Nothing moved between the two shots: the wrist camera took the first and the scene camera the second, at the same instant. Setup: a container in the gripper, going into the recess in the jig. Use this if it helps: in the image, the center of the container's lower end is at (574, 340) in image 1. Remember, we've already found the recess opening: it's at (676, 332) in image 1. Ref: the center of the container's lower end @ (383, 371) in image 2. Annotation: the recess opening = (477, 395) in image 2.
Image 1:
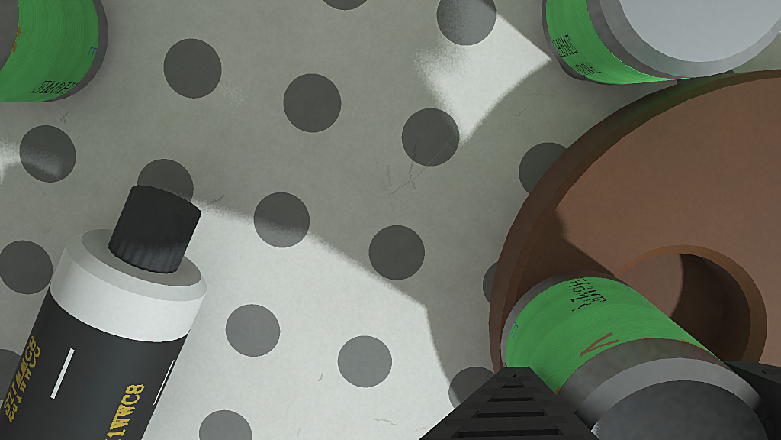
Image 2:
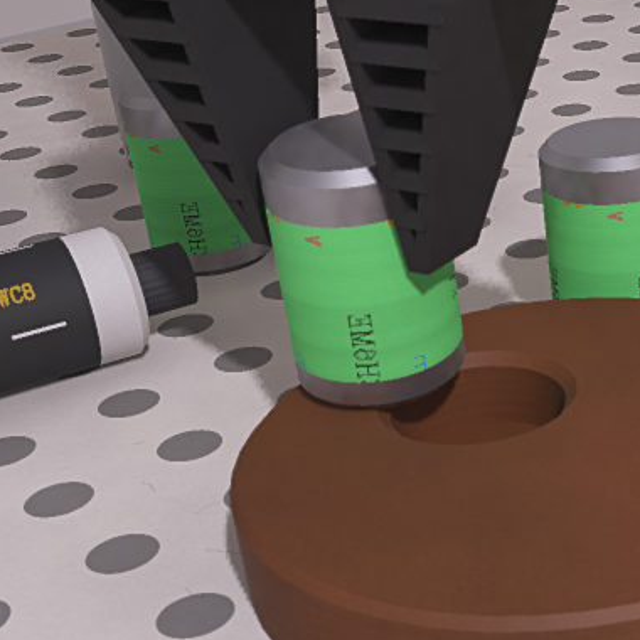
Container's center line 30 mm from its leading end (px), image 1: (636, 421)
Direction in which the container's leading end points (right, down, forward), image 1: [-0.03, -0.21, 0.98]
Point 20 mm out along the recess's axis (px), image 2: (463, 285)
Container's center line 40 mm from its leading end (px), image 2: (349, 155)
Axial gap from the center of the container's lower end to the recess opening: 1 mm
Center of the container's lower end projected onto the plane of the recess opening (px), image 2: (384, 376)
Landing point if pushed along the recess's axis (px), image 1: (573, 339)

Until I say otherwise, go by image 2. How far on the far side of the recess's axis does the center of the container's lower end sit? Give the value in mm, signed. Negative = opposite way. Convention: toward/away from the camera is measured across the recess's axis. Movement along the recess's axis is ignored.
12

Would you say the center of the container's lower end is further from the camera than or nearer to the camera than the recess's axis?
Further

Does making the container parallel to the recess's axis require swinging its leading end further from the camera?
No

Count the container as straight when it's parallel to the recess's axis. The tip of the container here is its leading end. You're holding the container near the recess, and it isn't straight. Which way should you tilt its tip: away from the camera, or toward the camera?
toward
